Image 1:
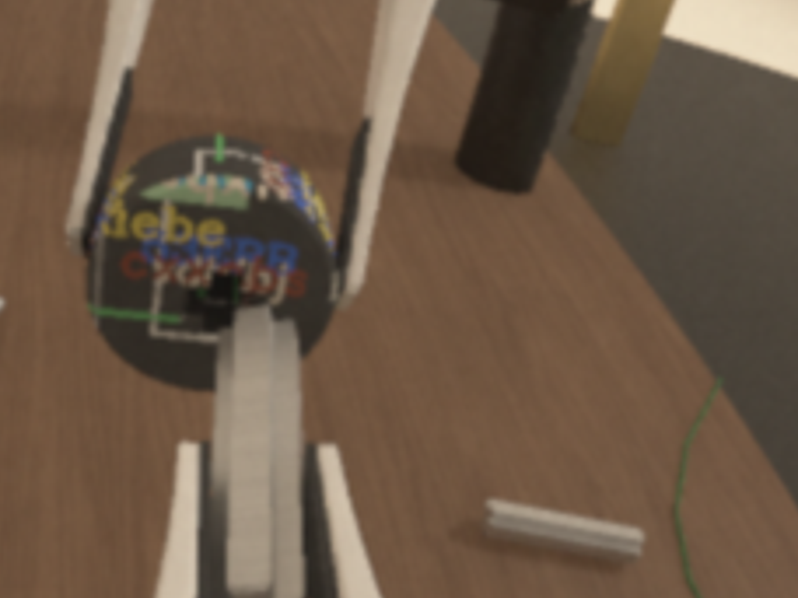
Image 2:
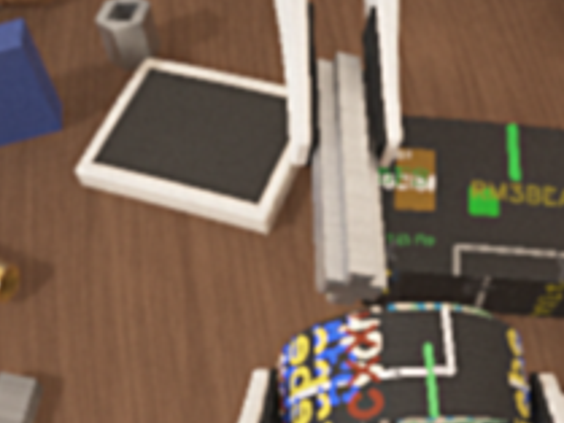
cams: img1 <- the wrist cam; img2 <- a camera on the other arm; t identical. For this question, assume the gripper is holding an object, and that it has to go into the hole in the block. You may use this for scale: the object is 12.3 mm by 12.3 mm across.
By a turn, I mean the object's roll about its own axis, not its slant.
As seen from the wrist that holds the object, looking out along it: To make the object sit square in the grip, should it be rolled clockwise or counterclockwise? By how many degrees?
13° clockwise
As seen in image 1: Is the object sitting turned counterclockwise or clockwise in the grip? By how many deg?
13° counterclockwise
